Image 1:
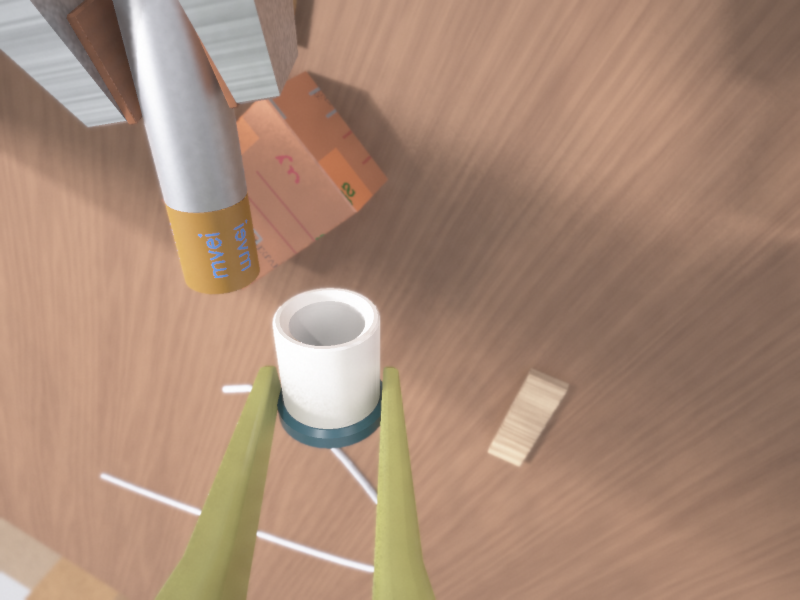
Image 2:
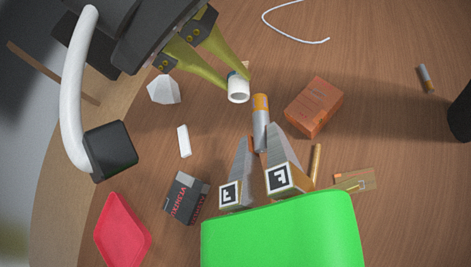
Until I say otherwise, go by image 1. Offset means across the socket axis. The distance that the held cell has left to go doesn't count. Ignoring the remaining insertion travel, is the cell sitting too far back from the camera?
Yes.
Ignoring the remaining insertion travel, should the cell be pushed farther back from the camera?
No.
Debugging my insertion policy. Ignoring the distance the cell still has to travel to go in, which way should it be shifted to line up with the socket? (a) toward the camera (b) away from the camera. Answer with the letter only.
a
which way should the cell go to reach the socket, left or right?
right
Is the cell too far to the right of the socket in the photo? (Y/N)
N
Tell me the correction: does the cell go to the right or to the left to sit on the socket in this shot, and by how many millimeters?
To the right, 19 millimeters
